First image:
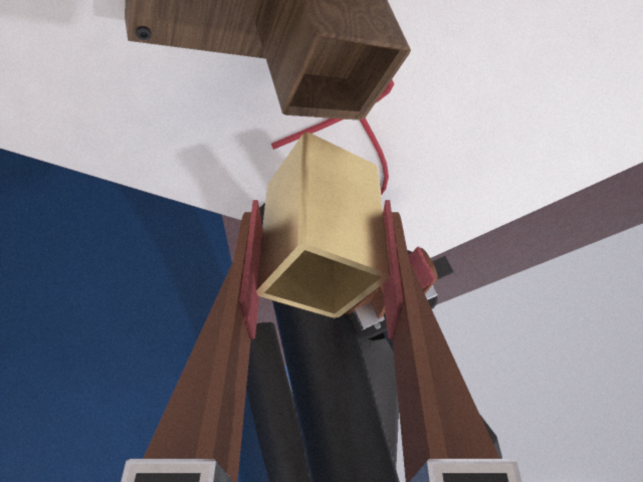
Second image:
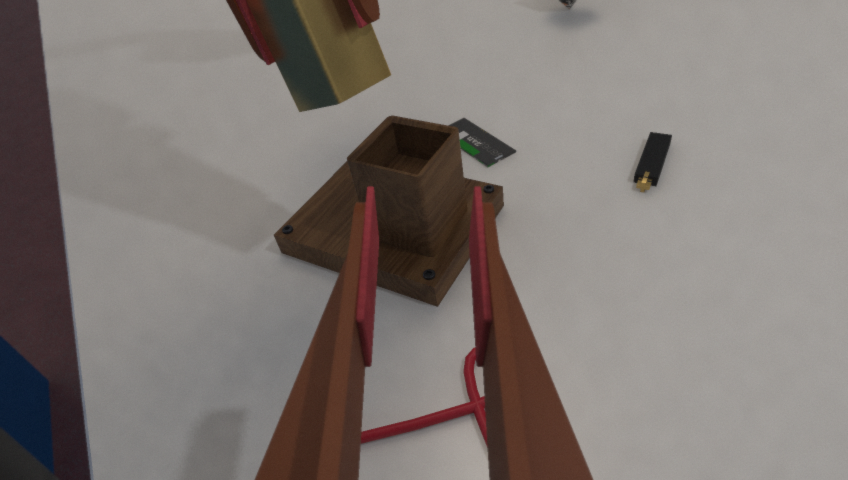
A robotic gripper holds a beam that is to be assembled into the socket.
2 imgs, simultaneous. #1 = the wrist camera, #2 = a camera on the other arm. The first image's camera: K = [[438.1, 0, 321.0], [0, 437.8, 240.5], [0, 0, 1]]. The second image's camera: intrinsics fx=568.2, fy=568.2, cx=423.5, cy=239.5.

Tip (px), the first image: [321, 177]
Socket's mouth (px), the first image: [344, 82]
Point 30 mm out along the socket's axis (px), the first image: [369, 148]
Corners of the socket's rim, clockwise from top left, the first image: [322, 41], [401, 53], [360, 114], [290, 109]
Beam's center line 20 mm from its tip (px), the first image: [321, 219]
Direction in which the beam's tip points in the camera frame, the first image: [0.00, -0.79, 0.62]
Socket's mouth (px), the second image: [403, 143]
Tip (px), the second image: [344, 93]
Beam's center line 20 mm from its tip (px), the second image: [323, 44]
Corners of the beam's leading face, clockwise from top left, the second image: [297, 112], [349, 84], [393, 73], [339, 104]
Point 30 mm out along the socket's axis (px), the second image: [391, 82]
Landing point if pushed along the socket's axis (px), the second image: [361, 157]
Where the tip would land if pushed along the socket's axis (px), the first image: [299, 108]

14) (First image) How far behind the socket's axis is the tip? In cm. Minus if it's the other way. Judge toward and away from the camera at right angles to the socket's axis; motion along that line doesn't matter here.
0.5

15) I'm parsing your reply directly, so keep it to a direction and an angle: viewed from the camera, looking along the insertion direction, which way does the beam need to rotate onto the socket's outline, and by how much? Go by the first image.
counterclockwise 9°

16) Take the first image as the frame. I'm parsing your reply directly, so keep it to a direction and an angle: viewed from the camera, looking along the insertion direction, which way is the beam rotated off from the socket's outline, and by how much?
clockwise 9°

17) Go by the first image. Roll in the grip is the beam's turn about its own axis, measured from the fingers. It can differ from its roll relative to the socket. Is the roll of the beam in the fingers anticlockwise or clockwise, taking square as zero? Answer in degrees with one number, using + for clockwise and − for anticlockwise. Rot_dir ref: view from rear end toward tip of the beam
31

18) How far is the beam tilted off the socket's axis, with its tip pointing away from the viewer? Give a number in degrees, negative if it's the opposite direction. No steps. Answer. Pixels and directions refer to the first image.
19

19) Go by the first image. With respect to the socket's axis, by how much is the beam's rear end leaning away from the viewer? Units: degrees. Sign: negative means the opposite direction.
-19
